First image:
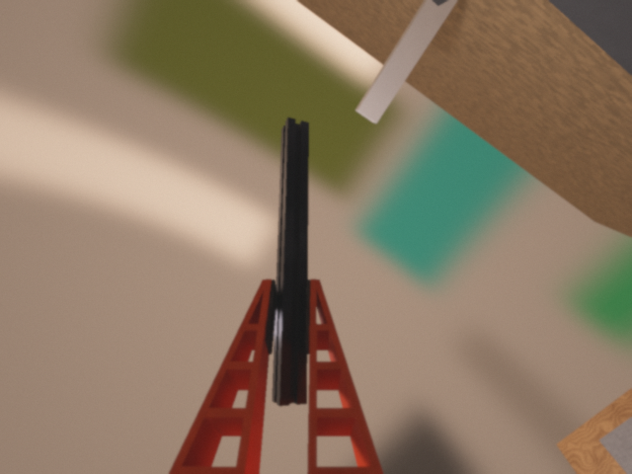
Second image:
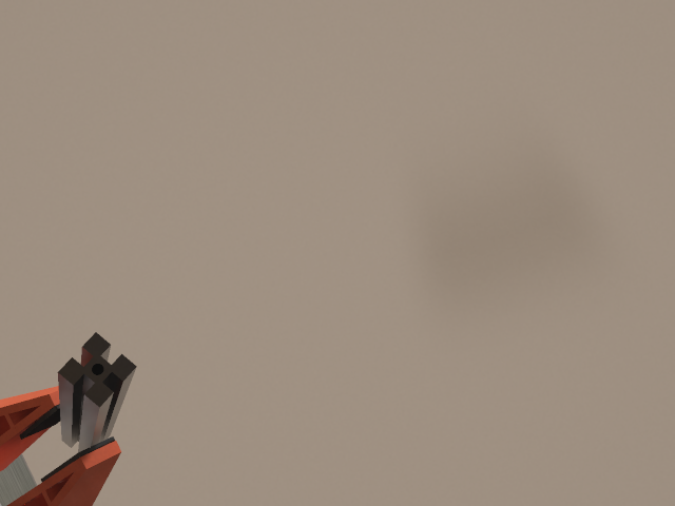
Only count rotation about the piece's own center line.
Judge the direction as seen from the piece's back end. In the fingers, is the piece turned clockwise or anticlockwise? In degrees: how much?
clockwise, 22°
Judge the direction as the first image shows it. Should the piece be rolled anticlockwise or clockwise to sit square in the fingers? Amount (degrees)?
anticlockwise, 22°
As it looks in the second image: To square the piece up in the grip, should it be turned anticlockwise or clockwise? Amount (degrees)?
clockwise, 22°
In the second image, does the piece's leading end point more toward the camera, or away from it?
toward
